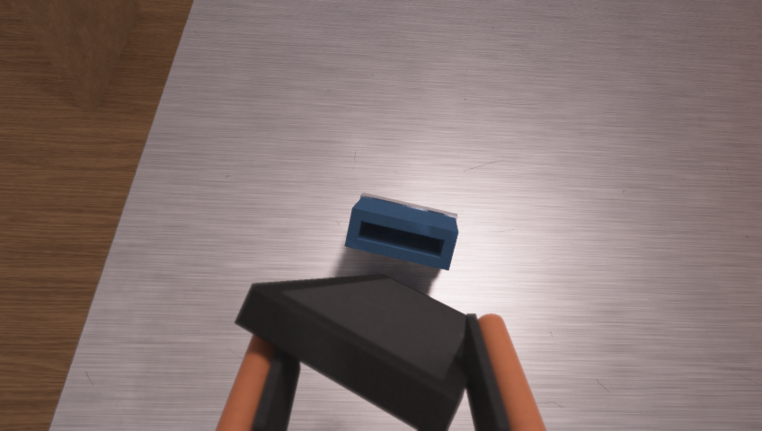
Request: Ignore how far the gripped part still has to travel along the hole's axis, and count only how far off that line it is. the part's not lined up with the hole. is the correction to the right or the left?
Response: to the left

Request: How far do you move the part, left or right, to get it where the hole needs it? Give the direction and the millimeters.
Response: 17 mm left

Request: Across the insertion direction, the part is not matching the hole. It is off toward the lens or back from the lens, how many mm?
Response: Back from the lens, 10 mm.

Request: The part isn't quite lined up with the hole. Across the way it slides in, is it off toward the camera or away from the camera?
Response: away

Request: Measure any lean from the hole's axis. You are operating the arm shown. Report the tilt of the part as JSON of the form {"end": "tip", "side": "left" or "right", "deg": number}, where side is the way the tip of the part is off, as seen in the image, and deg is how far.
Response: {"end": "tip", "side": "right", "deg": 10.2}

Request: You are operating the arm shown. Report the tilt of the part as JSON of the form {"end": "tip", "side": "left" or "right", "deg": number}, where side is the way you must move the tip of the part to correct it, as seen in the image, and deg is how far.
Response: {"end": "tip", "side": "left", "deg": 10.2}

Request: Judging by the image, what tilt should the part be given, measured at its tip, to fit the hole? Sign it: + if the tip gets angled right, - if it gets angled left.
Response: -10.2°

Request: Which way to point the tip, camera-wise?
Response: Toward the camera.

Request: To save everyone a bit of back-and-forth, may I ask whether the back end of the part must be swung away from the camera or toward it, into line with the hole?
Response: Away

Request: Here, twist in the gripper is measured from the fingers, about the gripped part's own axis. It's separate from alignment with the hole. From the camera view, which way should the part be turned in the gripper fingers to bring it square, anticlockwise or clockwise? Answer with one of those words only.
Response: anticlockwise

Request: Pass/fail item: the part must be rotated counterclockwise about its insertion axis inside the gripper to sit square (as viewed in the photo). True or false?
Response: True

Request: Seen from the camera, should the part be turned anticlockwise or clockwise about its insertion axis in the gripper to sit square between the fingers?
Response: Anticlockwise

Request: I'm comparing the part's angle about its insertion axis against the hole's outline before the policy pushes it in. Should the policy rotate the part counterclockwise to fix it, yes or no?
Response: Yes.

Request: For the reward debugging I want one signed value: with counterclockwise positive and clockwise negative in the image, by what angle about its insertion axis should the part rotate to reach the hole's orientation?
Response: 10.3°
